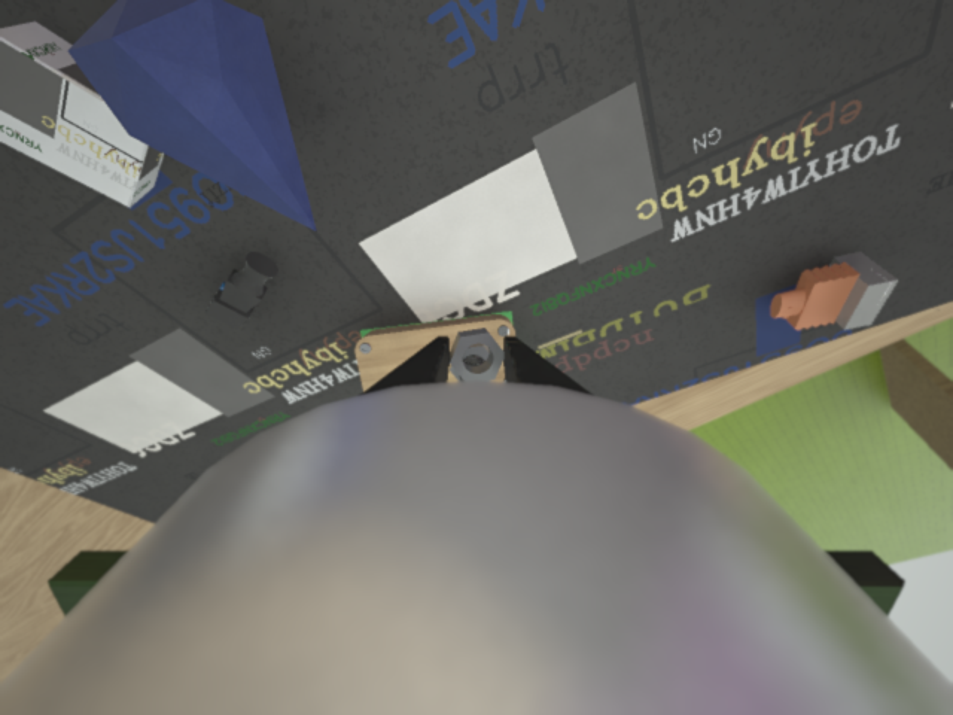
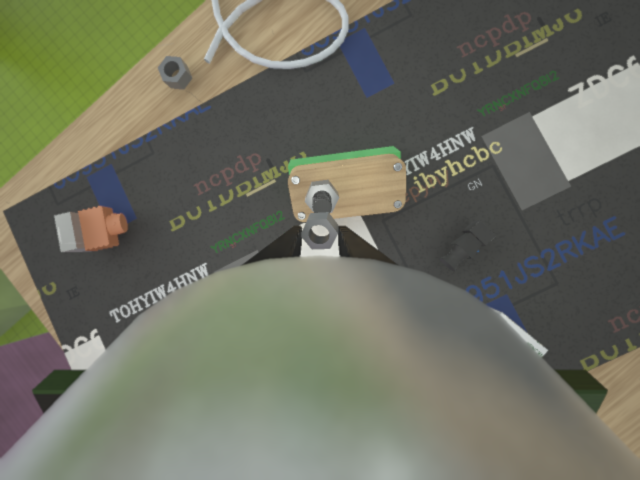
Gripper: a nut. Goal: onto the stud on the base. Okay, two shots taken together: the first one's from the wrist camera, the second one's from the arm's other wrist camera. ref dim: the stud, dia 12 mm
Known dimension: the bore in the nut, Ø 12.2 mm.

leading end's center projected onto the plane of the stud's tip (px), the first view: [474, 351]
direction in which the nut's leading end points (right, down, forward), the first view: [-0.14, -0.27, 0.95]
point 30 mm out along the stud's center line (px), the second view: [322, 230]
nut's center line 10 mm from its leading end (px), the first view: [478, 358]
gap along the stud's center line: 1.7 mm
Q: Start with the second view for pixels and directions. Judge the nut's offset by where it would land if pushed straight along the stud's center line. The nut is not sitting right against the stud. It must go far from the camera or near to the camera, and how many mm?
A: Near to the camera, by 11.6 mm.
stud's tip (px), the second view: [322, 208]
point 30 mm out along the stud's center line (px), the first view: [472, 404]
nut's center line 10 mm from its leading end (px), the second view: [318, 234]
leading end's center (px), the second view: [321, 227]
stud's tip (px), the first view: [473, 377]
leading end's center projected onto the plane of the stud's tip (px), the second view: [321, 226]
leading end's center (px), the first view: [474, 352]
